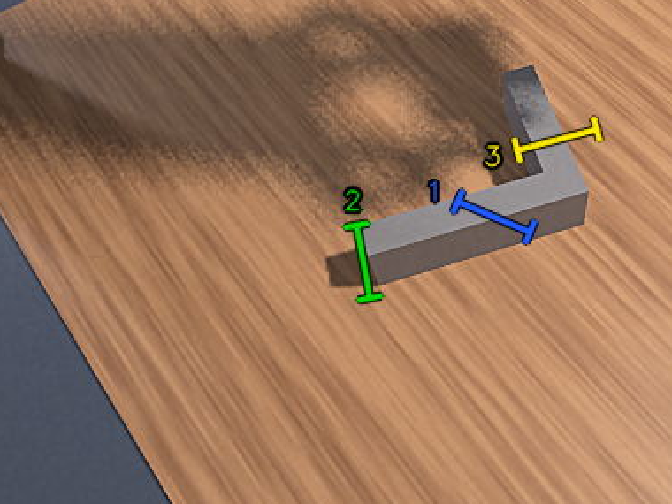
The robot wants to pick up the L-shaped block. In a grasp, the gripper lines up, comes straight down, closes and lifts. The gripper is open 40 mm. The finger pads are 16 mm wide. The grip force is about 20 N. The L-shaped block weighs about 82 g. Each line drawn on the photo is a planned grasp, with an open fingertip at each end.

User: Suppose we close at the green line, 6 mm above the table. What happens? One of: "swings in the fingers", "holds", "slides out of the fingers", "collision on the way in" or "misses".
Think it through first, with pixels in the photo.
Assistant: Open fingertips: [356, 225] and [369, 298]
Way in: clear.
The fingers overlap it by 27 mm from their tips.
Width at the pads: 15 mm
Once gripped, the pads press on it head-on.
Weight: about 82 g
Center of mass: [501, 189], 70 mm horizontally from the middle of where it's gripped
The pads can hold that.
Answer: holds
